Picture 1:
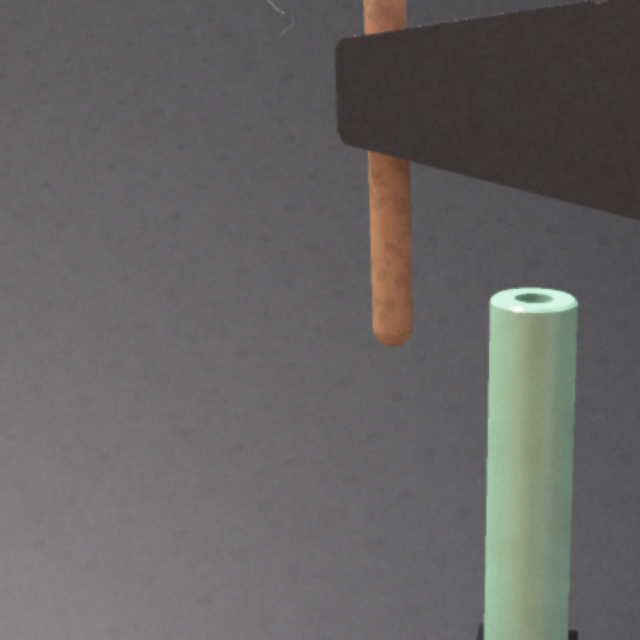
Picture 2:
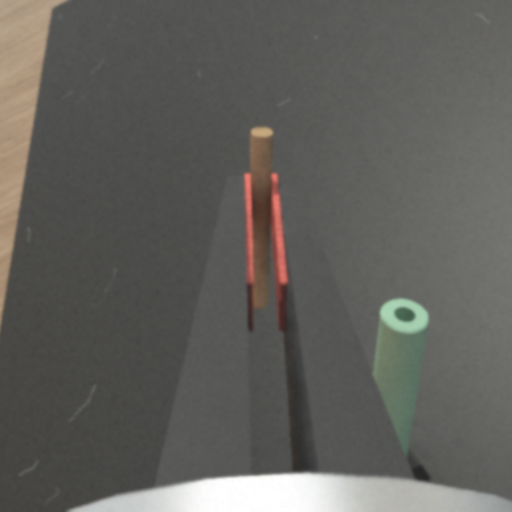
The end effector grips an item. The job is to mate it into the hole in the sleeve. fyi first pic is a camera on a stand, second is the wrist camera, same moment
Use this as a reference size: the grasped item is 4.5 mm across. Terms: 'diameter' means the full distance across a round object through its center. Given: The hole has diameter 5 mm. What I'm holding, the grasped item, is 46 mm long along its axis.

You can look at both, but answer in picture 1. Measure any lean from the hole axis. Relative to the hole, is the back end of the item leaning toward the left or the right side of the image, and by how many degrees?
Toward the left side, 2 degrees
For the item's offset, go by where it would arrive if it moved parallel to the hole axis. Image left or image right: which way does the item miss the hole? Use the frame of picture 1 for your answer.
Image left
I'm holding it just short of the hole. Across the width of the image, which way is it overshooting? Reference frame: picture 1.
To the left.
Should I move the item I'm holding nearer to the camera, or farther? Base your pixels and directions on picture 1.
I should move it farther.
